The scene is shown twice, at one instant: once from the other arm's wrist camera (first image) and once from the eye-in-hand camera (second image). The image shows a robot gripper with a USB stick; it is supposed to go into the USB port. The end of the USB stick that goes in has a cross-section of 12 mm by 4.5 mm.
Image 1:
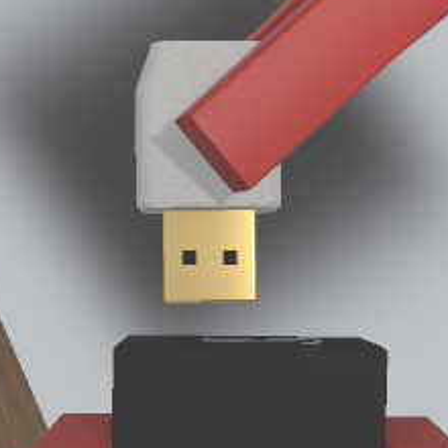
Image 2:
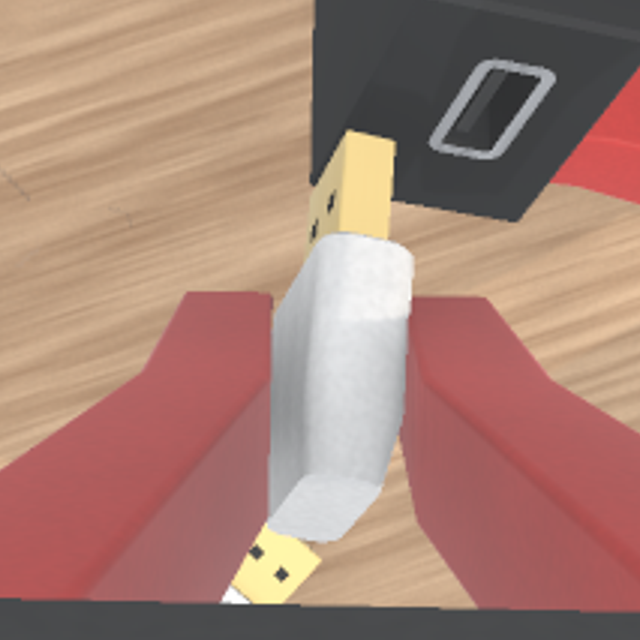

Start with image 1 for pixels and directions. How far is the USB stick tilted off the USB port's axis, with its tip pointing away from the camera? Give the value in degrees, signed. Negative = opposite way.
-4
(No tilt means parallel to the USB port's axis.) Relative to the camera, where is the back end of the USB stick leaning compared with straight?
Away from the camera
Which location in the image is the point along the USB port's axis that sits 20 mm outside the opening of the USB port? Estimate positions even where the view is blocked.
(265, 175)
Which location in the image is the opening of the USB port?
(262, 340)
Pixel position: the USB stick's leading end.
(209, 302)
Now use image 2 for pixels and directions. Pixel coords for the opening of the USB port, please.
(490, 111)
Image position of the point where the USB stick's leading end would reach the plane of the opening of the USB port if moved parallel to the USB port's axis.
(352, 128)
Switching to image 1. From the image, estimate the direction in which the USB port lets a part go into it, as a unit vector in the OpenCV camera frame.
[-0.01, 0.99, 0.11]
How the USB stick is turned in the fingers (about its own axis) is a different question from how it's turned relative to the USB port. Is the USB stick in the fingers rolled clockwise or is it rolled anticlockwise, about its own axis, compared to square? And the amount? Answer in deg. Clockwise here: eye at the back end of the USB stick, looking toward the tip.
clockwise, 14°
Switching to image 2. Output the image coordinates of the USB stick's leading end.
(351, 168)
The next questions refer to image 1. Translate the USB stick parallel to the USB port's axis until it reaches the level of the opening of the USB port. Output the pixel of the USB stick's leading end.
(209, 335)
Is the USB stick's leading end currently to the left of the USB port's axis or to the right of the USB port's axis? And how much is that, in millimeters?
left, 6.7 mm
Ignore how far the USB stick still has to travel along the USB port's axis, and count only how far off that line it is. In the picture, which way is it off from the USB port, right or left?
left
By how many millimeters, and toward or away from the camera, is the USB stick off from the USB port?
10.7 mm away from the camera.
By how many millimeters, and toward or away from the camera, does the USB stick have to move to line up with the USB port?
10.7 mm toward the camera.
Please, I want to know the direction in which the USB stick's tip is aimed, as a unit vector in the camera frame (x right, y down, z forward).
[0.01, 1.00, 0.05]
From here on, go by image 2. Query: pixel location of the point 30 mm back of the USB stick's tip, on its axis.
(325, 474)
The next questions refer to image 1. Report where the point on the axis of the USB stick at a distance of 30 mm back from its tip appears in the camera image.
(207, 71)
